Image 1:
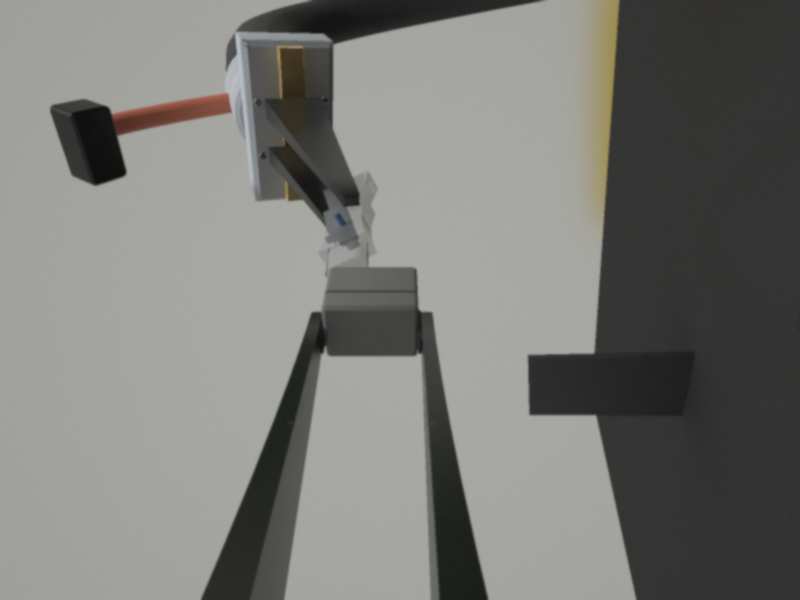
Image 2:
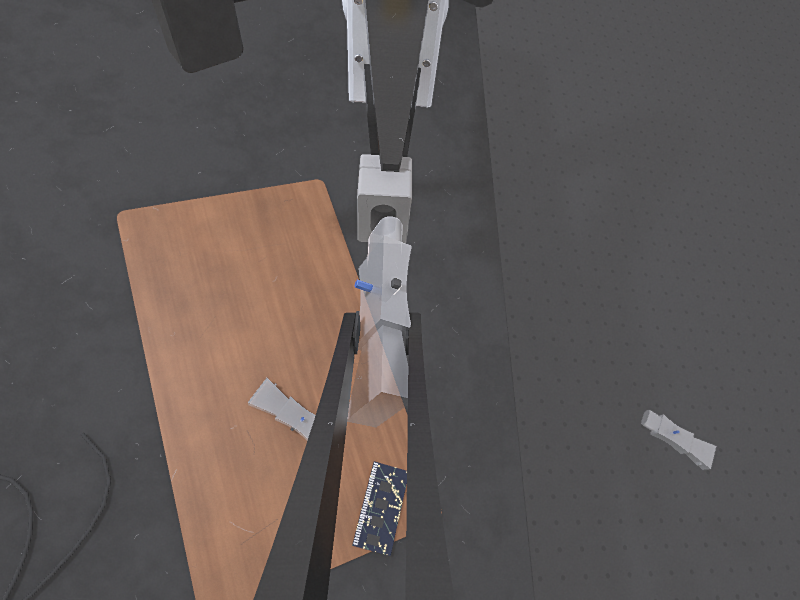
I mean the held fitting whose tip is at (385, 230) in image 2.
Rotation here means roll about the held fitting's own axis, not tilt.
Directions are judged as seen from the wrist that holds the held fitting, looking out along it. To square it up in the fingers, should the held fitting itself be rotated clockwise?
No
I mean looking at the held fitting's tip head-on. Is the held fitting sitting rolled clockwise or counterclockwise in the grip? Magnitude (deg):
Counterclockwise, 30°
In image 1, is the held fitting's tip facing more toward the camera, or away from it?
Toward
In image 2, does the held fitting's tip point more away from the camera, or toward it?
Away
